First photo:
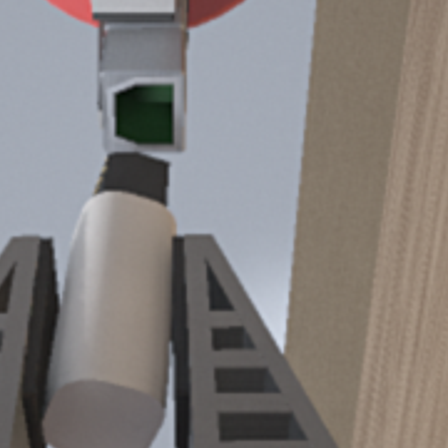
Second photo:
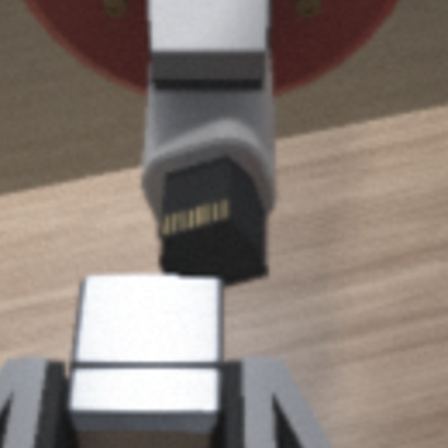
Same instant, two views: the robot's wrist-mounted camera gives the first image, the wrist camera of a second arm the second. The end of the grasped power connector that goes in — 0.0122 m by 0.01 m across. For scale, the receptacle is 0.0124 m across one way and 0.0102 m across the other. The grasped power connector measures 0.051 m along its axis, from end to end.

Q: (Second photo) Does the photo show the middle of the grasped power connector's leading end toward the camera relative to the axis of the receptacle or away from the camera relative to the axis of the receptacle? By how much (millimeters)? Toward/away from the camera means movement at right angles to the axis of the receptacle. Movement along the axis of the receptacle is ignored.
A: toward, 2.5 mm
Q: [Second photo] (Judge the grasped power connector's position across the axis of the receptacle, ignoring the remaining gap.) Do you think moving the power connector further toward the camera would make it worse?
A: Yes
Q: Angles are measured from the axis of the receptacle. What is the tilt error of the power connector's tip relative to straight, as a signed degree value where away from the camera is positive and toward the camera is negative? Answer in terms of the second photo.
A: +2°
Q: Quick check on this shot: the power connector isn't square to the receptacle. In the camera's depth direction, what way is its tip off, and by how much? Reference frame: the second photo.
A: Away from the camera, 2°
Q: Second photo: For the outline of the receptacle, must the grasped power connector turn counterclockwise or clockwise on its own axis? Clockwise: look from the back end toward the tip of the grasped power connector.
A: counterclockwise
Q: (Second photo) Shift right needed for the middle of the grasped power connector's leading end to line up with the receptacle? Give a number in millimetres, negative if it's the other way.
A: -6.3
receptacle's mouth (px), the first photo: (143, 114)
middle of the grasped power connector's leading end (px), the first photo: (129, 180)
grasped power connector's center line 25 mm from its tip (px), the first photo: (118, 283)
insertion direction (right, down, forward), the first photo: [0.02, -0.68, 0.73]
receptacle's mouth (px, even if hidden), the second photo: (153, 324)
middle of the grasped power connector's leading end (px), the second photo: (208, 260)
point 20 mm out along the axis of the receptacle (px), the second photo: (159, 227)
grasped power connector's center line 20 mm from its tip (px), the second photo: (209, 166)
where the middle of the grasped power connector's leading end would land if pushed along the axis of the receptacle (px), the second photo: (207, 310)
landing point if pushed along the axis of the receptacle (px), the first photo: (131, 146)
